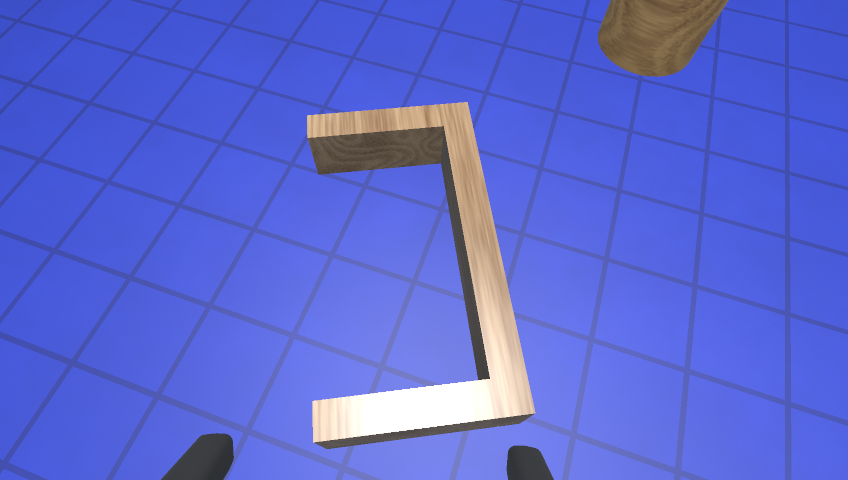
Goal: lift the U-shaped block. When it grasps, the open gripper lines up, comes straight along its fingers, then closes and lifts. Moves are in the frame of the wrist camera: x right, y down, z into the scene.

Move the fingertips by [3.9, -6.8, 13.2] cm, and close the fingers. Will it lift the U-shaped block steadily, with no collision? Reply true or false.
false

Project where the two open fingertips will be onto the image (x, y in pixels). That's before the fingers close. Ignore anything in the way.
[419, 192] and [541, 197]

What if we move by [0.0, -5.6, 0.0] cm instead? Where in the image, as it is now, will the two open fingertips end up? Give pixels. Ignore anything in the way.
[233, 191] and [507, 202]
